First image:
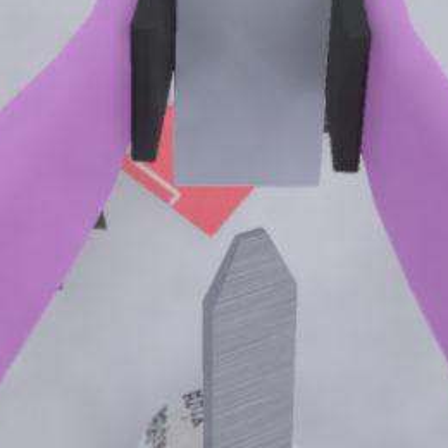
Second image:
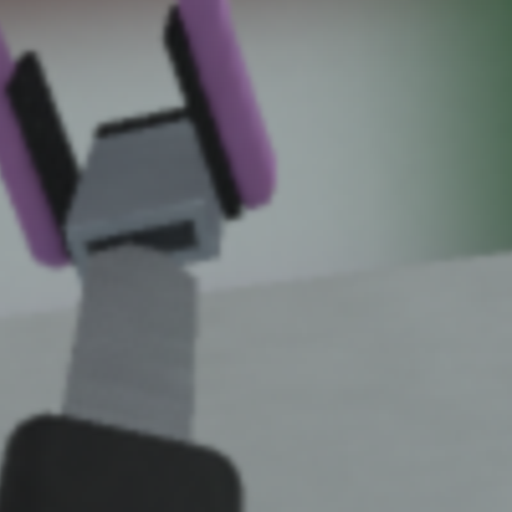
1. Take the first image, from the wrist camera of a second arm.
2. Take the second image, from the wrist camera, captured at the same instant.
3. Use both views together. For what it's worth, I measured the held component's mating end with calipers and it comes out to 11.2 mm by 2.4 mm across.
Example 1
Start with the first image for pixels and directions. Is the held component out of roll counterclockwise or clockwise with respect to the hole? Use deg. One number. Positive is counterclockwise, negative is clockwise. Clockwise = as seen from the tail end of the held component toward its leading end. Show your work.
Across its leading end, its midline runs from (238, 237) to (264, 229)
Matched to the hole, that would run from (236, 233) to (266, 233)
So it's rolled about 26° clockwise
Answer: -26
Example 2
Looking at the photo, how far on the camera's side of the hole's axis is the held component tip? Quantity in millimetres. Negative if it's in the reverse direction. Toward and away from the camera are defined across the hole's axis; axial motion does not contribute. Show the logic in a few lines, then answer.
The first image: leading end at (251, 233), hole at (244, 172)
The second image: leading end at (143, 252), hole at (141, 244)
Let g be the gap along the axis, d the offset away from the first image's camera, and s the offset to the right in the first image
s ≈ 1.1 mm
In the first image it looks 6.7 mm out along the axis: 0.87 g - 0.49 d = 6.7
In the second image it looks 0.8 mm out along the axis: 0.31 g + 0.82 d - 0.49 s = 0.8
Solving: g = 7.1 mm, d = -1.1 mm
Answer: 1.1
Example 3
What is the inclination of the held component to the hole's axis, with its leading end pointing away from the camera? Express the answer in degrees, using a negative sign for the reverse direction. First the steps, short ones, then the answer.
Leading end at (251, 233)
30 mm back along its center line: (248, 441)
If it were straight, that would be at (241, 443)
The difference has a component of 2.4 px away from the camera
At about 5.92 px/mm, that's 2.4 / 5.92 = 0.4 mm
Its tail end leans asin(0.4 / 30) = 1° that way, so its leading end points towards the camera
Answer: -1
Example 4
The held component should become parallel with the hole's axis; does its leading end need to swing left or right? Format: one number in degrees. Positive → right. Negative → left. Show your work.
Leading end at (251, 233)
30 mm back along its center line: (248, 441)
If it were straight, that would be at (241, 443)
The difference has a component of 6.9 px right
At about 8.2 px/mm, that's 6.9 / 8.2 = 0.8 mm
Its tail end leans asin(0.8 / 30) = 2° that way, so its leading end points left
Answer: 2
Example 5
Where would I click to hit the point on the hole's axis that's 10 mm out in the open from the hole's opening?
(240, 249)
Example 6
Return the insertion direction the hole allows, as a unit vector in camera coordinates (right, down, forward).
[0.02, -0.93, -0.38]
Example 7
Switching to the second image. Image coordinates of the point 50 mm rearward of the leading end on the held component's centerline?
(124, 438)
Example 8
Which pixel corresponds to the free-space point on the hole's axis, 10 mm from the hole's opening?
(135, 273)
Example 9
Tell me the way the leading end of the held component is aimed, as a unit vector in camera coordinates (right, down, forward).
[-0.03, -0.44, 0.90]
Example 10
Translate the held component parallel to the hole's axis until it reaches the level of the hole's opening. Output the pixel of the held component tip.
(148, 232)
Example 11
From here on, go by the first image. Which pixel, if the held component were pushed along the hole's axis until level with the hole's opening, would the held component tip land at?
(253, 178)
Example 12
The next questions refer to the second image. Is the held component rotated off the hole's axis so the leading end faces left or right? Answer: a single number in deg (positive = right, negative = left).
-2
